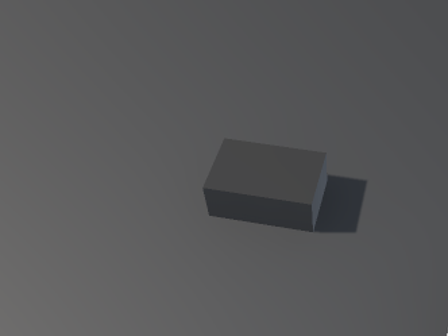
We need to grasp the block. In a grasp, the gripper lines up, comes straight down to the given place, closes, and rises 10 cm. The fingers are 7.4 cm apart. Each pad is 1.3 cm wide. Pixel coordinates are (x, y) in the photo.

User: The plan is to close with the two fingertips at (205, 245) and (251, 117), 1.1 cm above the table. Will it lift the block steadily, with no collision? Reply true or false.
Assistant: true
